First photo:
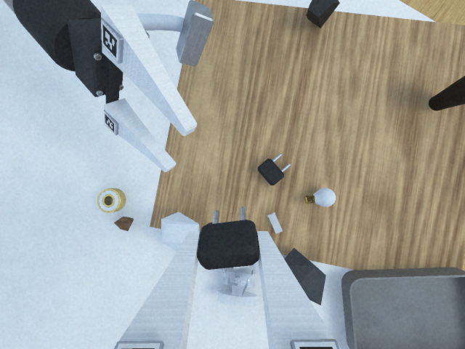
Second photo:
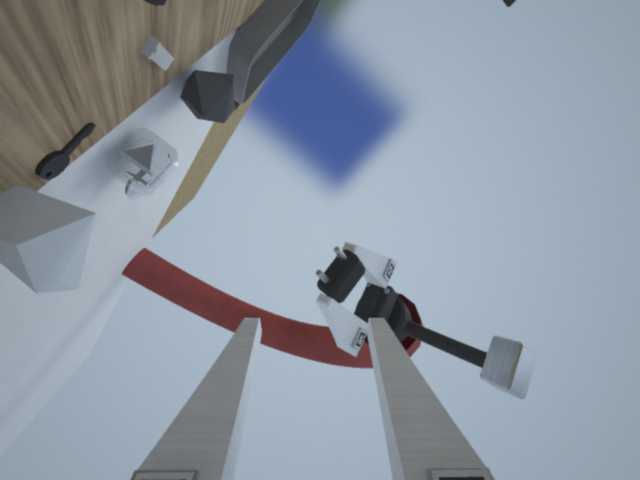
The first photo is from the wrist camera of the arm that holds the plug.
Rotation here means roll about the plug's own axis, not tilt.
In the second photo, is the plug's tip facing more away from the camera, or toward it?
toward
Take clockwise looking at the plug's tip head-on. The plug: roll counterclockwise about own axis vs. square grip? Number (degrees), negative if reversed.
-12
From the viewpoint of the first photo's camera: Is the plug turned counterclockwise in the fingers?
yes
